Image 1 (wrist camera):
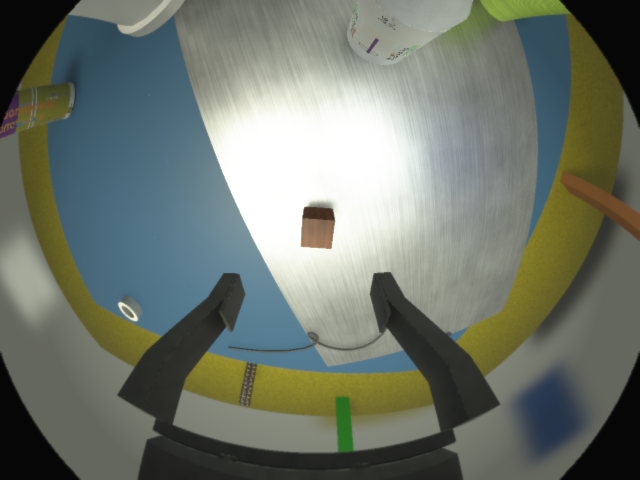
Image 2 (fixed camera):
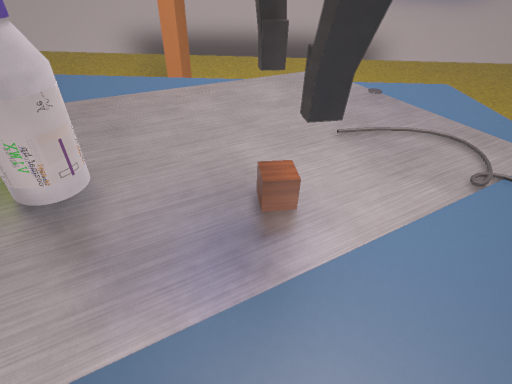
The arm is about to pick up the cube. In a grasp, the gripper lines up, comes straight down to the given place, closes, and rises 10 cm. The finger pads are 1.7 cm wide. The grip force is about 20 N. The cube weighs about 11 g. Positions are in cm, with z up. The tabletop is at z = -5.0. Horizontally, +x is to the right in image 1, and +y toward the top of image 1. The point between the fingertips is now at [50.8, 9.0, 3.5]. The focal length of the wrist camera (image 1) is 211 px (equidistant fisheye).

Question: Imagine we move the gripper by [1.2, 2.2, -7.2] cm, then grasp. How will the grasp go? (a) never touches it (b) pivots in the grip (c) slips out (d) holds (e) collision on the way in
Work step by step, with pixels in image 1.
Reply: Open fingertips: [277, 205] and [369, 204]
Their height above the table: 1.3 cm
Way in: clear.
The fingers overlap it by 1.3 cm from their tips.
They meet a corner or a slope.
That's too steep for friction to hold.
Answer: c

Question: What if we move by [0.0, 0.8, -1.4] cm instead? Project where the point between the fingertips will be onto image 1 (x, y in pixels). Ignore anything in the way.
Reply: [306, 260]

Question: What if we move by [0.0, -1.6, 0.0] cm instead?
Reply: [306, 303]
